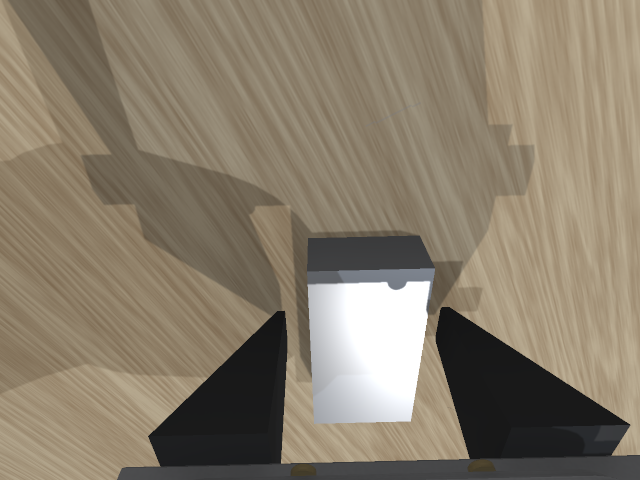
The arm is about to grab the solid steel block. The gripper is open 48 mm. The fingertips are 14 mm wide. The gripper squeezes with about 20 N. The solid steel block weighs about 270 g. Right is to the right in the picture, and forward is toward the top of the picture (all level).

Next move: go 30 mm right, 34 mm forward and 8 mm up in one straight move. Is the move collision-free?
No.
